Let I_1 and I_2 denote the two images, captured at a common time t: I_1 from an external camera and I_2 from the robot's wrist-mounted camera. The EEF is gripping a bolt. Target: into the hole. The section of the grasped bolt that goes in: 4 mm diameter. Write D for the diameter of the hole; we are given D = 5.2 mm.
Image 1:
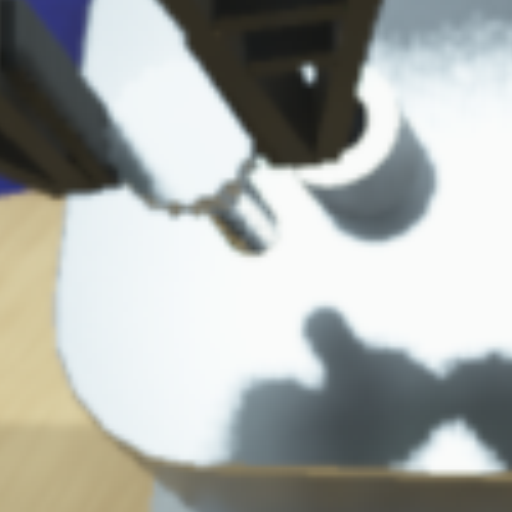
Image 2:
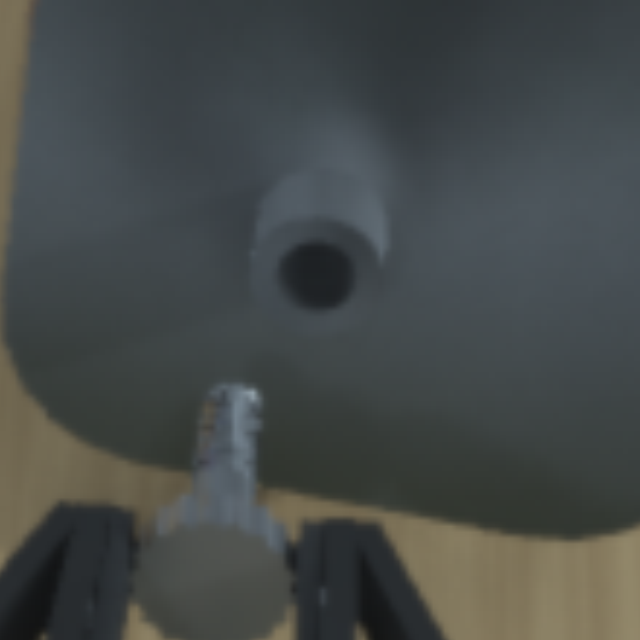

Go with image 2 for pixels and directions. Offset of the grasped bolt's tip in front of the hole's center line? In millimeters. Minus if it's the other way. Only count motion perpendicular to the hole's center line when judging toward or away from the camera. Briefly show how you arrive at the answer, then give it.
Image 2: tip at (232, 408), hole at (316, 277)
Image 1: tip at (254, 232), hole at (334, 122)
Let g be the gap along the axis, d the offset away from image 2's camera, and s the offset to the right in image 2
s ≈ -4.3 mm
In image 2 it looks 9.2 mm out along the axis: 0.49 g + 0.87 d + 0.03 s = 9.2
In image 1 it looks -2.9 mm out along the axis: 0.45 g - 0.74 d - 0.5 s = -2.9
Solving: g = 3.3 mm, d = 8.8 mm
So: -8.8
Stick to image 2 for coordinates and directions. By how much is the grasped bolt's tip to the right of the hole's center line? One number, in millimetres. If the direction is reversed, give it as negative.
-4.3
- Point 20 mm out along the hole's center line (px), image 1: (252, 2)
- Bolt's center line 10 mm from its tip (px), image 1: (214, 178)
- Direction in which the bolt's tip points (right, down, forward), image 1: [0.25, 0.21, 0.94]
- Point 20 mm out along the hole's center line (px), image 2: (298, 454)
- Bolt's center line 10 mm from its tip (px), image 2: (222, 500)
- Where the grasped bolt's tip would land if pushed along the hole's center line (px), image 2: (236, 381)
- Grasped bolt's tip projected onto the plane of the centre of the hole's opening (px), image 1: (267, 248)
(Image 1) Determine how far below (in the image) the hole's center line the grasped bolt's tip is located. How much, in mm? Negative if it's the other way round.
8.6
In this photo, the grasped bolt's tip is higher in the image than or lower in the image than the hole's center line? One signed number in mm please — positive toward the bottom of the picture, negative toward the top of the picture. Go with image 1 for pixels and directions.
8.6
